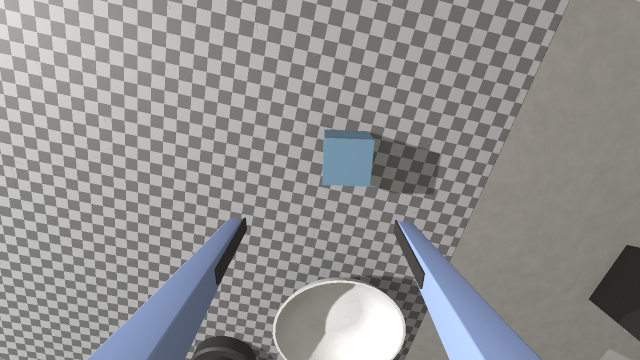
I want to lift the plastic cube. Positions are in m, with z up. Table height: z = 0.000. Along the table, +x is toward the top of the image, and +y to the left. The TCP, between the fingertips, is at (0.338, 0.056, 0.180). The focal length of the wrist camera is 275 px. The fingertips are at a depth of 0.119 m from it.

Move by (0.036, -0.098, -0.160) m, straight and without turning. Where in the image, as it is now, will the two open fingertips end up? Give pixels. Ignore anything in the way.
(391, 106) and (460, 107)

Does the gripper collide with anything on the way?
No

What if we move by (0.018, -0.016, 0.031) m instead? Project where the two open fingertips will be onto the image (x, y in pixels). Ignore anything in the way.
(268, 220) and (479, 224)

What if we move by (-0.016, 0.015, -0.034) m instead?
(239, 219) and (351, 221)

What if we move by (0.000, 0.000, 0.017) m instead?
(235, 245) and (405, 248)

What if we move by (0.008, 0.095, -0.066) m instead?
(127, 162) and (225, 164)
